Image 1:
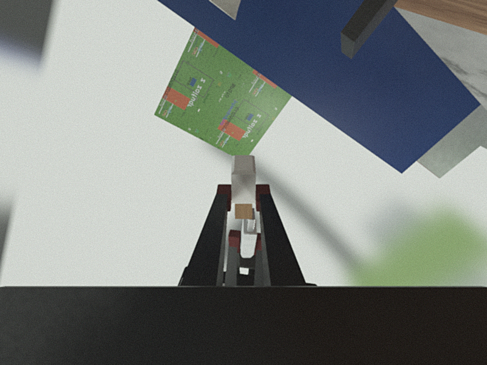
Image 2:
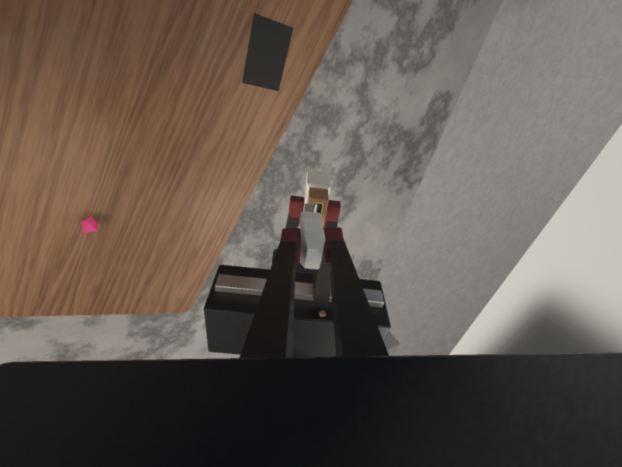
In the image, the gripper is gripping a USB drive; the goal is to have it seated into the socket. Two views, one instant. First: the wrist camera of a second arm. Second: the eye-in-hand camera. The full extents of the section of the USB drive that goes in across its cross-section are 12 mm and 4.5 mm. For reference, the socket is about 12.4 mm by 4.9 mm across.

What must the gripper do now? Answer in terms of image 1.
Swing the USB drive's back end 5° to the right, pivoting on its tip. Move the USB drive 5.5 mm to the left and 2.1 mm nearer to the camera. Then slide it straight in.
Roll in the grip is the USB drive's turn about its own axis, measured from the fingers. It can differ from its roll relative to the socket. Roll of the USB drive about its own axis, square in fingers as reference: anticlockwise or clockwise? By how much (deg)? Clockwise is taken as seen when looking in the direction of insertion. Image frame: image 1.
Clockwise, 9°
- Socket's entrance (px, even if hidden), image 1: (243, 209)
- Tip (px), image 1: (251, 213)
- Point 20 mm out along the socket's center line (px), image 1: (243, 231)
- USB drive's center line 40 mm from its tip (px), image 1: (246, 251)
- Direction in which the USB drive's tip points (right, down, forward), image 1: [0.08, -0.81, -0.58]
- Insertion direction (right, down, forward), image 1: [0.00, -0.83, -0.56]
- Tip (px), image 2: (307, 213)
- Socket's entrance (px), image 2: (316, 213)
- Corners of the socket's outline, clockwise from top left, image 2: (313, 203), (322, 204), (319, 222), (310, 221)
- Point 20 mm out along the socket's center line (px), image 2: (316, 232)
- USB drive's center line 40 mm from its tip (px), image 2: (313, 258)
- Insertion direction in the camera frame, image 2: [0.00, -0.56, 0.83]
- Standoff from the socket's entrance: 4.8 mm
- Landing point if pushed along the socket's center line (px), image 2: (307, 208)
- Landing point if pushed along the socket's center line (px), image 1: (251, 208)
